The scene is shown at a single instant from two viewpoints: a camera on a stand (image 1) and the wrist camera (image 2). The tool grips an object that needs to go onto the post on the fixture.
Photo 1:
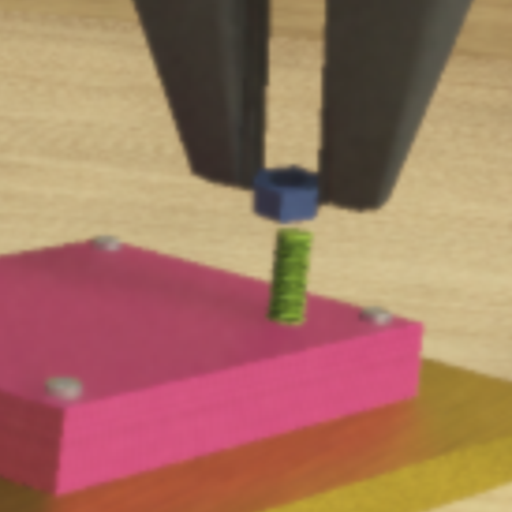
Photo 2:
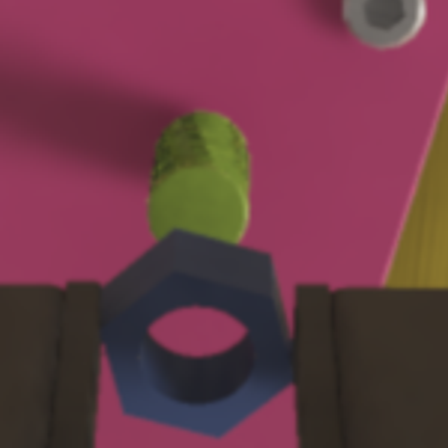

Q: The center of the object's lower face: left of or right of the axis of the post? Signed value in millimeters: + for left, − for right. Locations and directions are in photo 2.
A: -0.4
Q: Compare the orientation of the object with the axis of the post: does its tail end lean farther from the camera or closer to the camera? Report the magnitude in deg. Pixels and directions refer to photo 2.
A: 13 degrees farther
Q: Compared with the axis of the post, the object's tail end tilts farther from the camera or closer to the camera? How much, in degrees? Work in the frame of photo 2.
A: 13 degrees farther
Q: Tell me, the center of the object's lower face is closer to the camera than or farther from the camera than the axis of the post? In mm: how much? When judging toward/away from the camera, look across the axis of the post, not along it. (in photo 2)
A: 4.4 mm farther
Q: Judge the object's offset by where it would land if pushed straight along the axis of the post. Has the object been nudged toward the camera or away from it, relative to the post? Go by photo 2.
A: Away from it
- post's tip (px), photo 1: (294, 232)
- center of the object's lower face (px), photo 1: (287, 210)
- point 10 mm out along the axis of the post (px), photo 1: (301, 167)
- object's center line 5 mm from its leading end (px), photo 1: (288, 179)
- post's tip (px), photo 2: (197, 213)
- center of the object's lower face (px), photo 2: (197, 308)
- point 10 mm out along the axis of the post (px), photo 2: (193, 264)
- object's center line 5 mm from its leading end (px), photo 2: (197, 355)
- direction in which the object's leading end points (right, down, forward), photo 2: [0.01, -0.47, 0.88]
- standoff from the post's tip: 4.1 mm
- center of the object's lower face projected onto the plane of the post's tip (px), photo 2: (199, 286)
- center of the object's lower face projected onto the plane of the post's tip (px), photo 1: (284, 237)
